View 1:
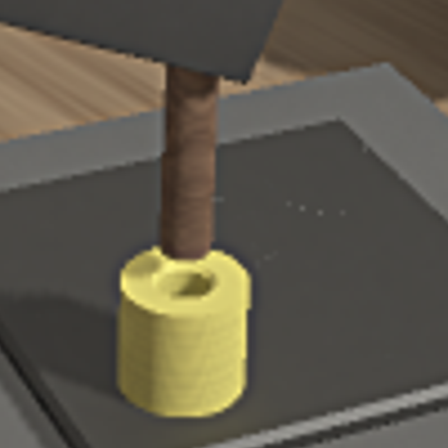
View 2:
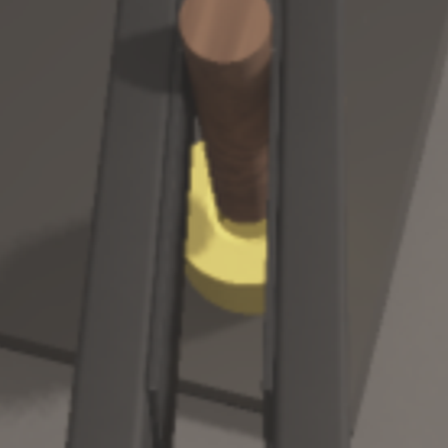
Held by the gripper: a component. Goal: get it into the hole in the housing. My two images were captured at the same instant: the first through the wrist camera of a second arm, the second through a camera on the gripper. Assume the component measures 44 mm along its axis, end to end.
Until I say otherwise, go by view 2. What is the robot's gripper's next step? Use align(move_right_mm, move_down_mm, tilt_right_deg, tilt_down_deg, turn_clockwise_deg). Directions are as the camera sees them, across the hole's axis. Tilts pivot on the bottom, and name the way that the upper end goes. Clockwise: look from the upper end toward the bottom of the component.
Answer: align(0.1, 0.0, 0, 0, 0)
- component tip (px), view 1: [185, 248]
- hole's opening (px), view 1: [184, 280]
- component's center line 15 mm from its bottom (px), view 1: [189, 133]
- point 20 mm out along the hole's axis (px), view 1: [189, 129]
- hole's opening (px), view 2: [248, 203]
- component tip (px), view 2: [246, 191]
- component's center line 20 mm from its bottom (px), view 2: [238, 125]
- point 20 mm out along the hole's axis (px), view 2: [240, 142]
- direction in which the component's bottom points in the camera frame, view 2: [0.00, 0.33, 0.94]
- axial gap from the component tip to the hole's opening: 4.3 mm
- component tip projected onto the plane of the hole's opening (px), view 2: [247, 204]
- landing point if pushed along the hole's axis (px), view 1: [184, 280]
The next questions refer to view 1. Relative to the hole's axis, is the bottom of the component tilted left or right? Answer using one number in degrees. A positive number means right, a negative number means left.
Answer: -0.4
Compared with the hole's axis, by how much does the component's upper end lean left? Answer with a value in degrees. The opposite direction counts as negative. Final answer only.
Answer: -0.4
